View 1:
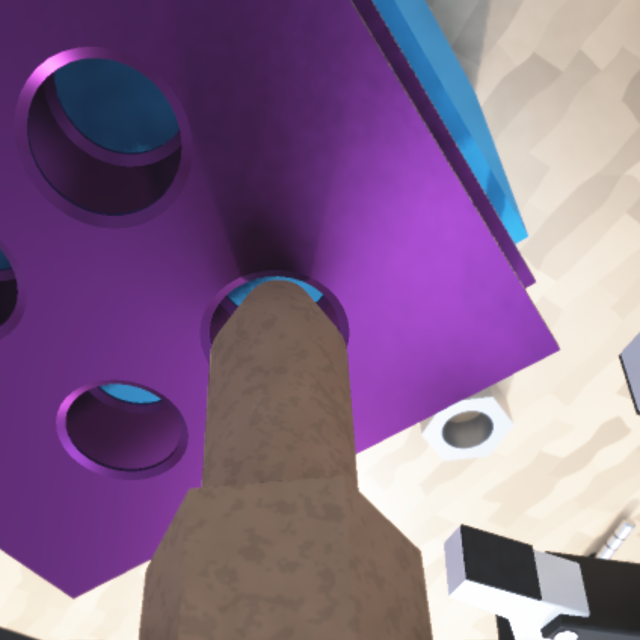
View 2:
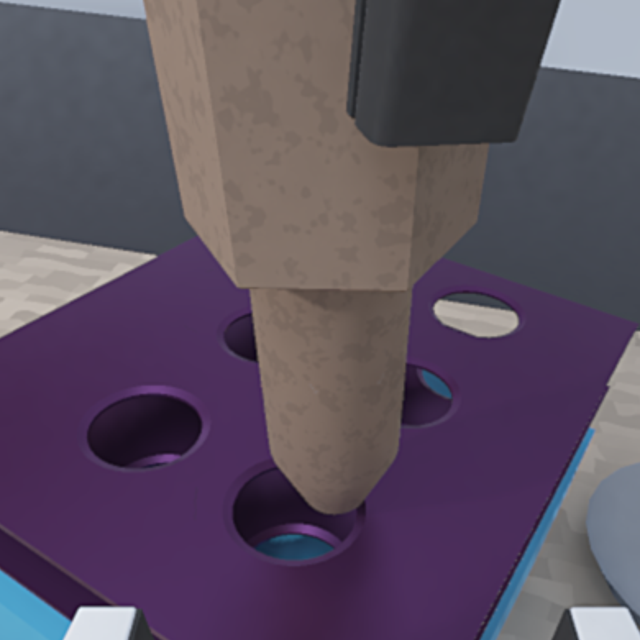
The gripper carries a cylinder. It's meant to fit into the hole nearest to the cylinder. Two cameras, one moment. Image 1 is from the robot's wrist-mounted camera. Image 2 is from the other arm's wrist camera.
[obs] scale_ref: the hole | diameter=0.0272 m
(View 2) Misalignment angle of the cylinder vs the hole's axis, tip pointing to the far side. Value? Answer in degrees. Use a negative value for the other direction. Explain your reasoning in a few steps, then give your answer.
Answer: If it were straight, the cylinder would be seen about 42° from end-on
It's seen about 40° from end-on
Its tail end leans 42 - 40 = 2° to the near side, so its tip points to the far side
Answer: +2
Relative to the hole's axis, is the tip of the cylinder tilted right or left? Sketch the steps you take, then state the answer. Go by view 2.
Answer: Tip at (335, 489)
50 mm back along its center line: (331, 288)
If it were straight, that would be at (351, 283)
The difference has a component of 19.7 px left
At about 6.2 px/mm, that's 19.7 / 6.2 = 3.2 mm
Its tail end leans asin(3.2 / 50) = 4° that way, so its tip points right
Answer: right
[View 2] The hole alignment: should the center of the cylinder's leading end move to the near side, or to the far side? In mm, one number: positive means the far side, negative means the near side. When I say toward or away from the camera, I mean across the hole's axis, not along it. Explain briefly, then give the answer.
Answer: View 2: tip at (335, 489), hole at (294, 506)
View 1: tip at (277, 308), hole at (274, 337)
Let g be the gap along the axis, d the offset away from view 2's camera, and s the offset to the right in view 2
s ≈ 8.6 mm
In view 2 it looks 3.7 mm out along the axis: 0.65 g + 0.76 d - 0.04 s = 3.7
In view 1 it looks -5.5 mm out along the axis: 0.58 g - 0.29 d - 0.77 s = -5.5
Solving: g = 3.2 mm, d = 2.6 mm
Answer: -2.6
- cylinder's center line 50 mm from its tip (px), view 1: (279, 502)
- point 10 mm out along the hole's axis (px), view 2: (295, 474)
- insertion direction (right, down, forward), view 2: [-0.06, 0.72, 0.69]
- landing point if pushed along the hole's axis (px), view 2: (334, 498)
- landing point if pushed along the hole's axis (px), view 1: (277, 299)
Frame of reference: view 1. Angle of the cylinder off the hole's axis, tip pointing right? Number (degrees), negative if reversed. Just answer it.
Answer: -1
